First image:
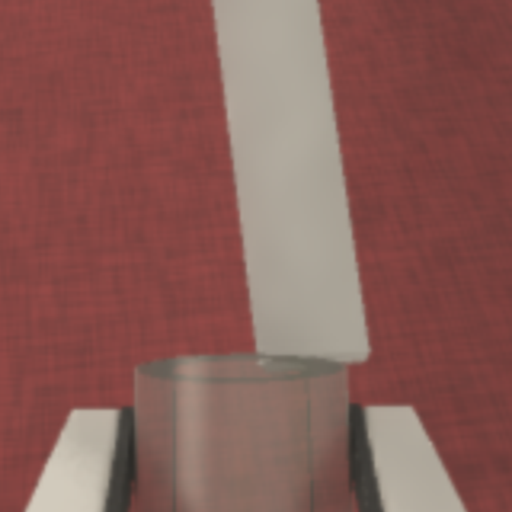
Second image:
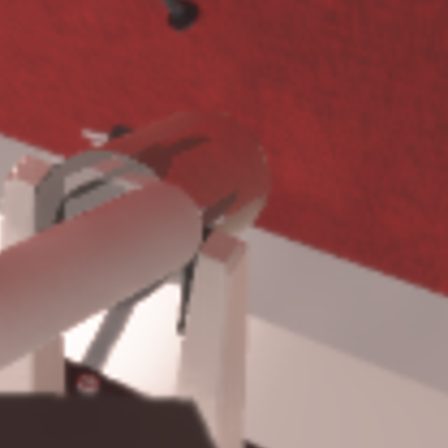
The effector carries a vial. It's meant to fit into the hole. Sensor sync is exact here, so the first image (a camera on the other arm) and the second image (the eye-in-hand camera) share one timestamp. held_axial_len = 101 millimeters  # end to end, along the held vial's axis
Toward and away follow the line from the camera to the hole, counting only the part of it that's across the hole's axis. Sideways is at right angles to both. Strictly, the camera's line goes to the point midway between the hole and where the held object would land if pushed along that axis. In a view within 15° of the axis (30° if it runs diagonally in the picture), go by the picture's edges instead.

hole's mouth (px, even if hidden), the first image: (240, 369)
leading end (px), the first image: (314, 366)
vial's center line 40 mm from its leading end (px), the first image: (273, 61)
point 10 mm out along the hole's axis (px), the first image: (238, 287)
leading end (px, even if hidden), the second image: (163, 225)
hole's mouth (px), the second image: (102, 231)
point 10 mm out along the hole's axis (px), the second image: (76, 245)
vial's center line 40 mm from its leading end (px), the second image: (23, 296)
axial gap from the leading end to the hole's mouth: 0.9 mm
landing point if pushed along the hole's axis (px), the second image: (165, 224)
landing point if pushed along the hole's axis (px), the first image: (315, 374)
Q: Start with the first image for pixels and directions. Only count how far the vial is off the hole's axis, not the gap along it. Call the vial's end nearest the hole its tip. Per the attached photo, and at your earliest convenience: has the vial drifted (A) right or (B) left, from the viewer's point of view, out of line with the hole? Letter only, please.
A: A
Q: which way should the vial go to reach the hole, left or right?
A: left
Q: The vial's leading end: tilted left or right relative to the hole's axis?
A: right
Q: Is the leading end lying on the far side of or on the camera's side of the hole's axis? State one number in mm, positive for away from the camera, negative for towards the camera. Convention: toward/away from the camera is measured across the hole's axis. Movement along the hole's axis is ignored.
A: 5.3
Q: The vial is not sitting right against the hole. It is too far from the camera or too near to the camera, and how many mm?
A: Too far from the camera, by 5.3 mm.
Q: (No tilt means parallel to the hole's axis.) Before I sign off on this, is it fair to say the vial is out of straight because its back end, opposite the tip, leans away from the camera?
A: No
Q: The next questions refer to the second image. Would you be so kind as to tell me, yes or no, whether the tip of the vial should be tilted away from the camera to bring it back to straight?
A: Yes
